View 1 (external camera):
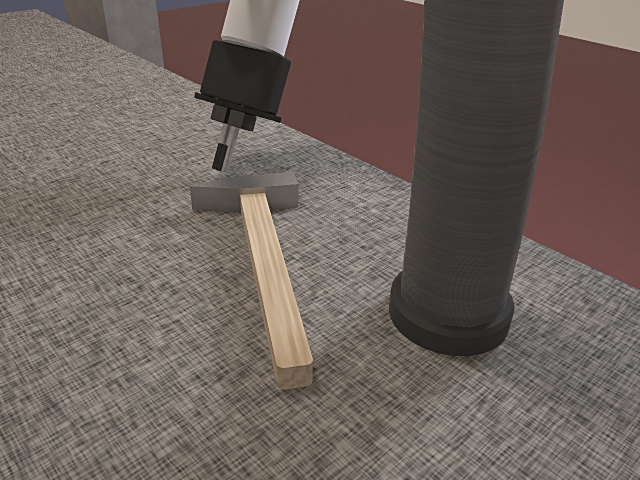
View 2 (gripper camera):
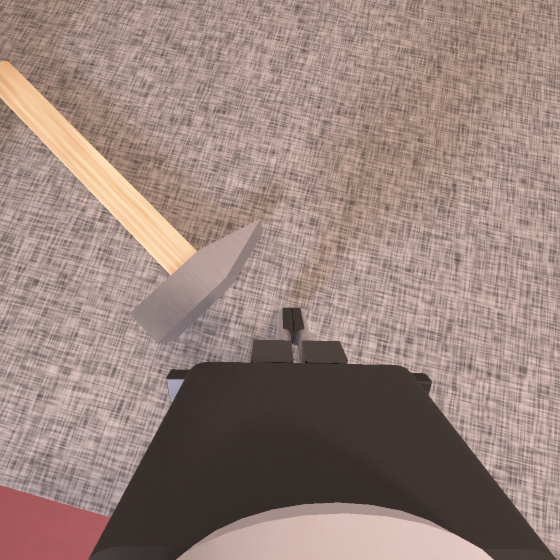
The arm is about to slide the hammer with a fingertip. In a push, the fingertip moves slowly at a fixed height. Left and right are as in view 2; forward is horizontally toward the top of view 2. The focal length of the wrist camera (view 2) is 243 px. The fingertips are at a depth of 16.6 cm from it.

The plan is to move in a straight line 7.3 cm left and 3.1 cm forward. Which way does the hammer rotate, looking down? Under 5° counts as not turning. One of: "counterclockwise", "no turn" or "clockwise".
no turn
